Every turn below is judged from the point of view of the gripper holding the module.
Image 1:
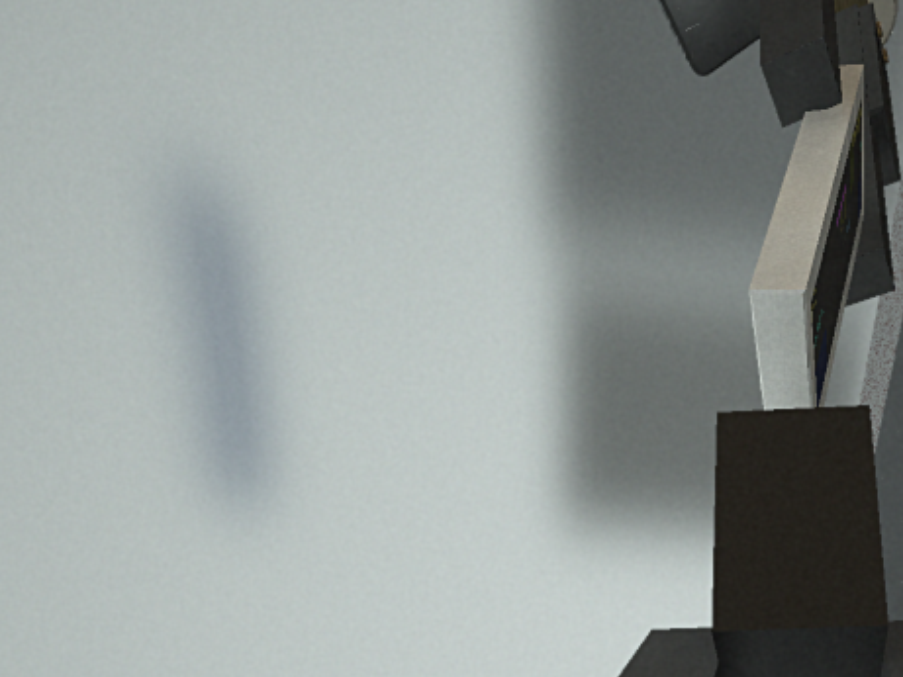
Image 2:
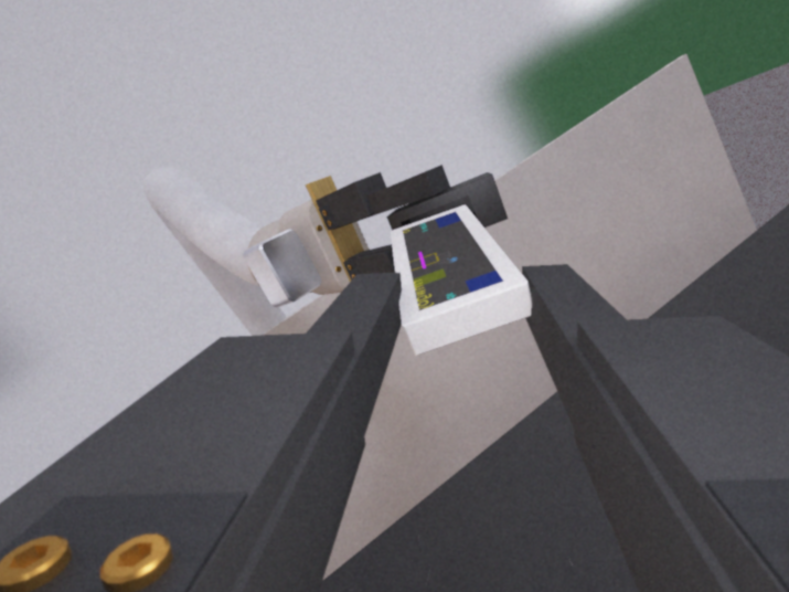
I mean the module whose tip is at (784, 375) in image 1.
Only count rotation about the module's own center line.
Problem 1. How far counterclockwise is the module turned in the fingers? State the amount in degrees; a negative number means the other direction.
14
